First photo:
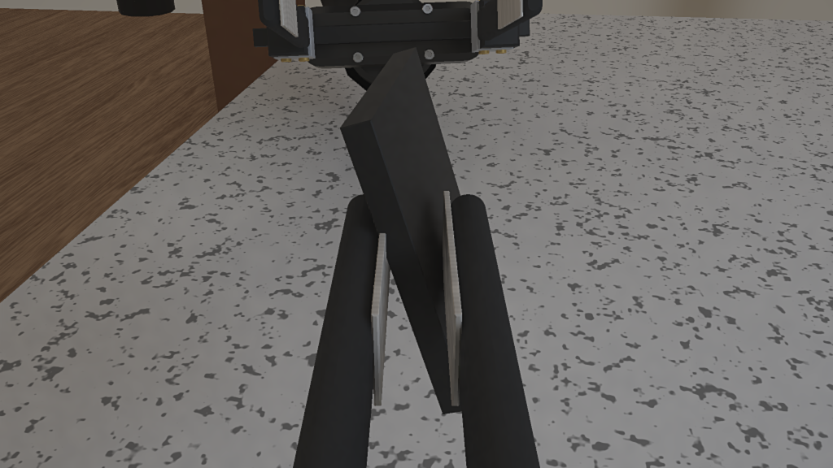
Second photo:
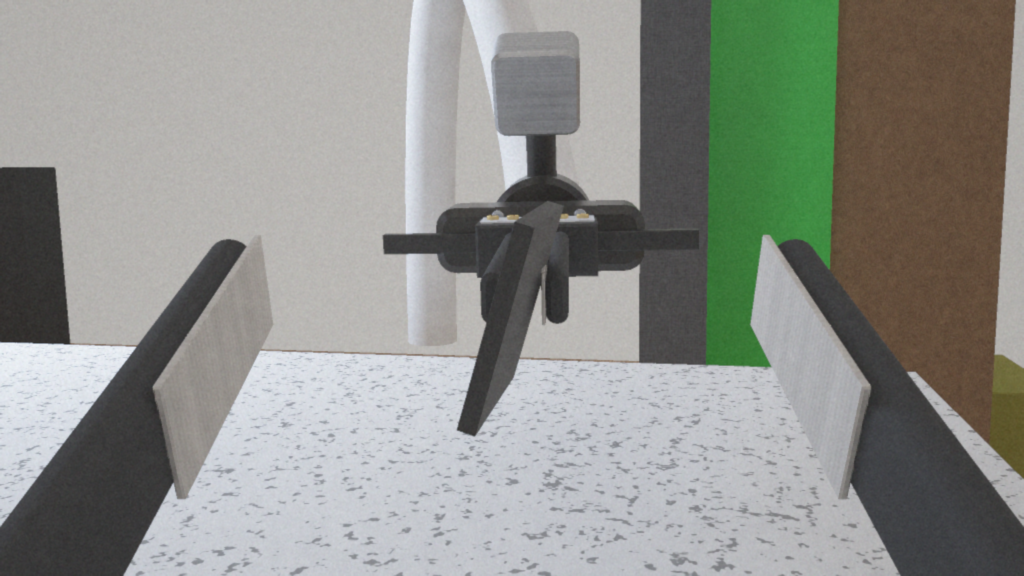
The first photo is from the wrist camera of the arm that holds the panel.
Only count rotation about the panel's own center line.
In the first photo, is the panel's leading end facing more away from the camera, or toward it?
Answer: Away
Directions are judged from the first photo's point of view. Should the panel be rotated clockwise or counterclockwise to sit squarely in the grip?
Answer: Clockwise
